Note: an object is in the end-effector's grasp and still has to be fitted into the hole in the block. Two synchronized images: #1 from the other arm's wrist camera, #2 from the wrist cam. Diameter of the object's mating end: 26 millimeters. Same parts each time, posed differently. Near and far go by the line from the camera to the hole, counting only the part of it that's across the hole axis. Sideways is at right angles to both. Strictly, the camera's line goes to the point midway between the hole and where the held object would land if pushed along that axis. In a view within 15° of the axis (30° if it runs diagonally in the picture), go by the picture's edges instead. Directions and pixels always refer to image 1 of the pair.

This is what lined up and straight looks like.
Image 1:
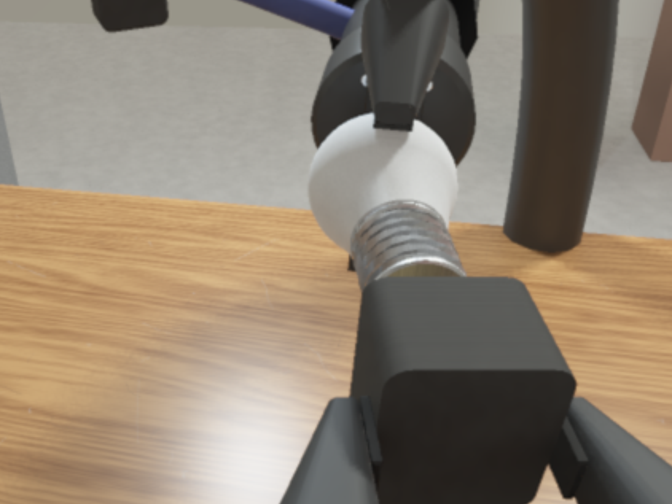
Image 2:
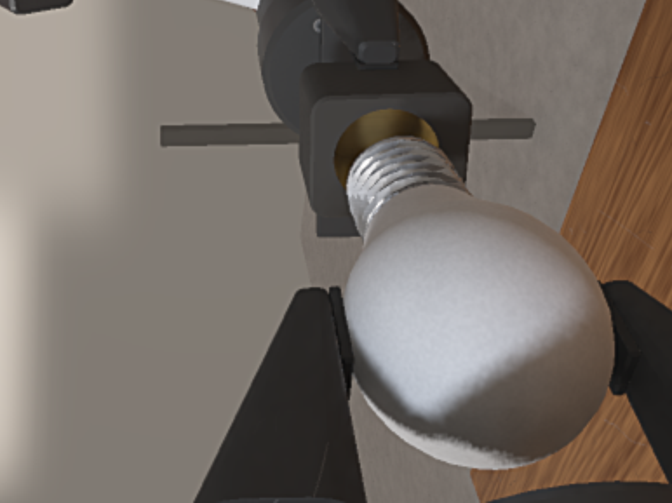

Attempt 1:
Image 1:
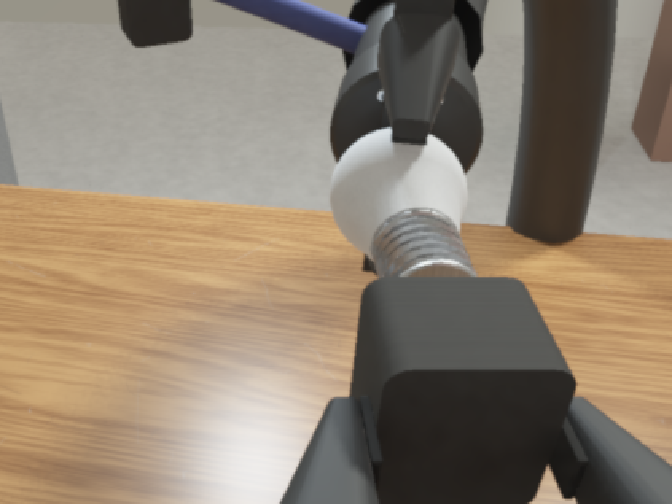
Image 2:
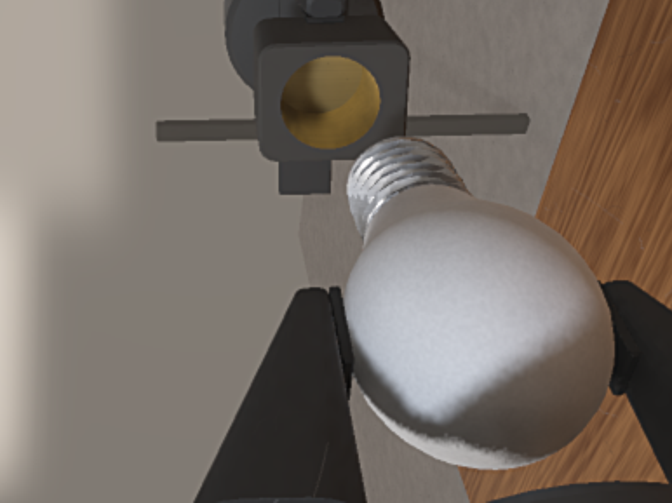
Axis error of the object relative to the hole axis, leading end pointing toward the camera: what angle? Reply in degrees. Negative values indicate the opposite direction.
0

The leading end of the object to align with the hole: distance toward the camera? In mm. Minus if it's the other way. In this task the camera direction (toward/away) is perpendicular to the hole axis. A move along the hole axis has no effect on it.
+14.9
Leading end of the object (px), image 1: [434, 301]

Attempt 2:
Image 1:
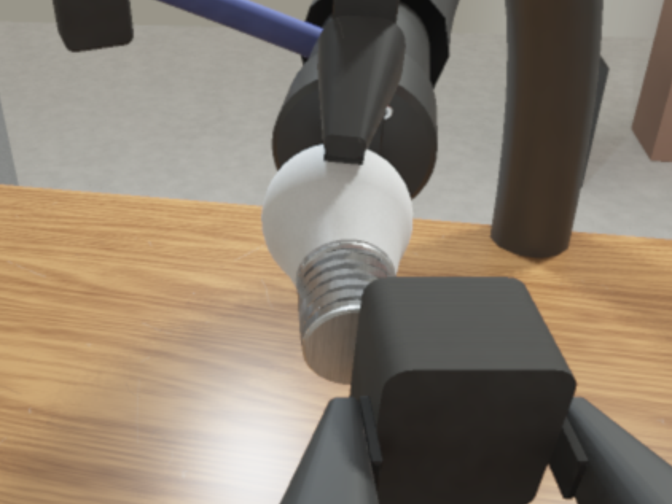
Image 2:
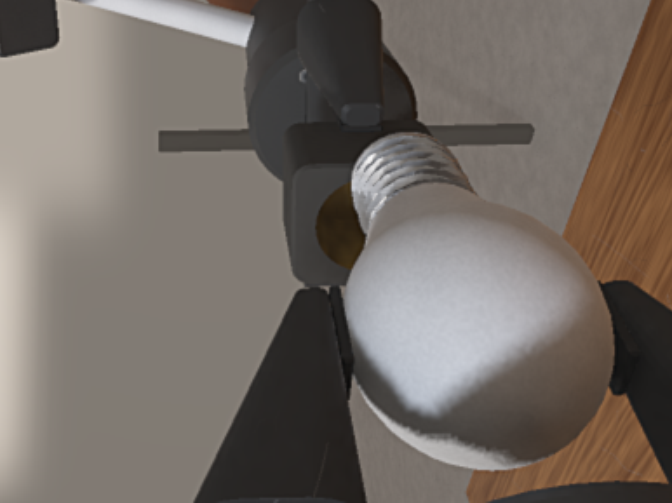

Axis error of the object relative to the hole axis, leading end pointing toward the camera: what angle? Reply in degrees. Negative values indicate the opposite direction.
-1

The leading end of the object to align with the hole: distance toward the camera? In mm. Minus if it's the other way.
+1.7
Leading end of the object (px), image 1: [356, 350]

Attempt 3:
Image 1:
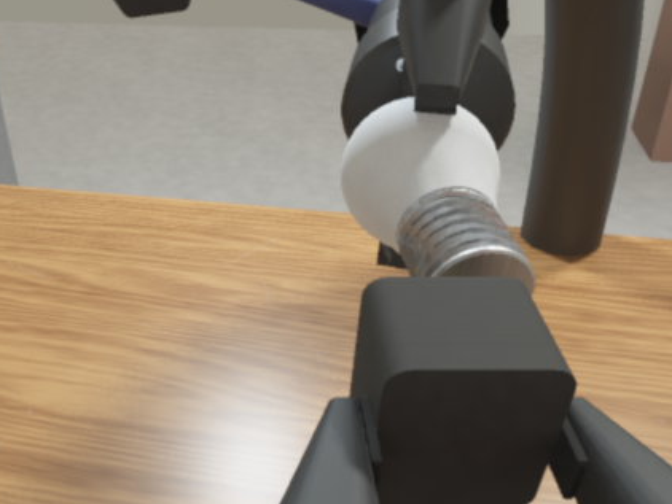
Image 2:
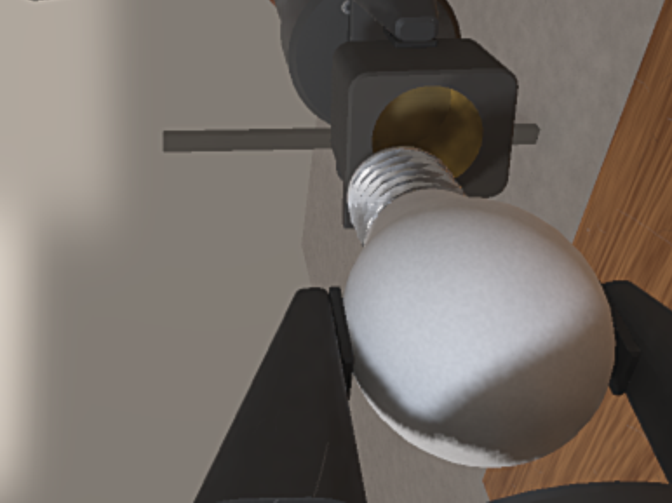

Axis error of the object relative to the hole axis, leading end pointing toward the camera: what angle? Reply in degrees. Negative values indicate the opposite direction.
-1

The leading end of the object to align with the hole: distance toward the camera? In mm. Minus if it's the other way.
-2.5
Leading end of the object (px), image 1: [480, 295]
